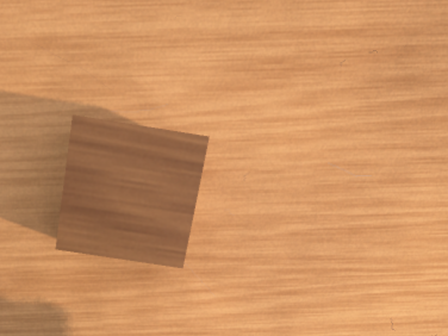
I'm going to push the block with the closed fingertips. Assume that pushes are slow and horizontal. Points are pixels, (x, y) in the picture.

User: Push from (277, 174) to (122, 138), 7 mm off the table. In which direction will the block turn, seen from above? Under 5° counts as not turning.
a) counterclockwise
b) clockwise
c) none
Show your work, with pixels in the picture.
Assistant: In the picture, it goes mostly left.
The center of mass is at (127, 195).
The push's line passes above the center of mass.
Pushing left, above the center of mass, turns it counterclockwise.
Answer: a
